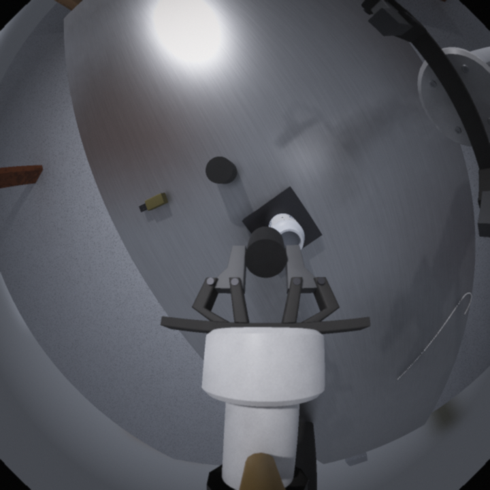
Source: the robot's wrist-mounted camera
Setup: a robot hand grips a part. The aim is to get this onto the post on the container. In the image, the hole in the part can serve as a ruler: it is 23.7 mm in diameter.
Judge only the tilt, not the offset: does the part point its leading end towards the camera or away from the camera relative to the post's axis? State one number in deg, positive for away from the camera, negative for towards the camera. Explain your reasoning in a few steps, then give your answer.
If it were straight, the part would be seen about 16° from end-on
It's seen about 19° from end-on
Its tail end leans 19 - 16 = 3° away from the camera, so its leading end points towards the camera
=> -3
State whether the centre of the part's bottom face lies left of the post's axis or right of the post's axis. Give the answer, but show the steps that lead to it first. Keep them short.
Leading end at (266, 243), post at (289, 243)
Gap along the axis ≈ 0.9 mm
Pushed straight on, it lands at (266, 242)
Its miss has a component of 22.6 px left
Scale that way ≈ 1.3 px/mm
Offset = 22.6 / 1.3 = 17.4 mm
=> left
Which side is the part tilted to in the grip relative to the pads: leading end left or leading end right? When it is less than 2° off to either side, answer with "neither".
neither
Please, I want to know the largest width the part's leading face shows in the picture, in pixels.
35
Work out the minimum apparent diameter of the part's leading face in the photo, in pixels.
33
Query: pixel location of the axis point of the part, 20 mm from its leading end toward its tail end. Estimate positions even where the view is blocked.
(265, 253)
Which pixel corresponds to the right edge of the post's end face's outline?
(303, 240)
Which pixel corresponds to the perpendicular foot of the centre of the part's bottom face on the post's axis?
(289, 243)
